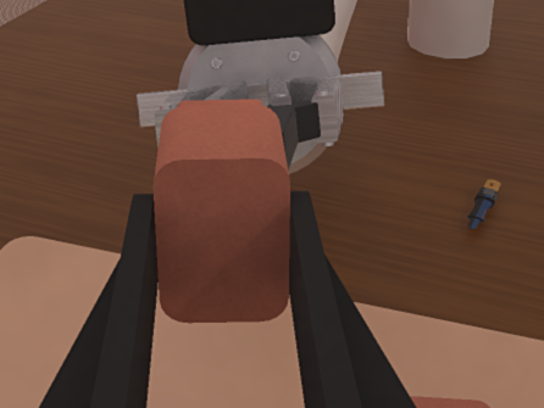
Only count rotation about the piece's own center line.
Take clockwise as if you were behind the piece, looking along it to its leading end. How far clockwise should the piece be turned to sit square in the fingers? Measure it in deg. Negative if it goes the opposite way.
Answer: 0
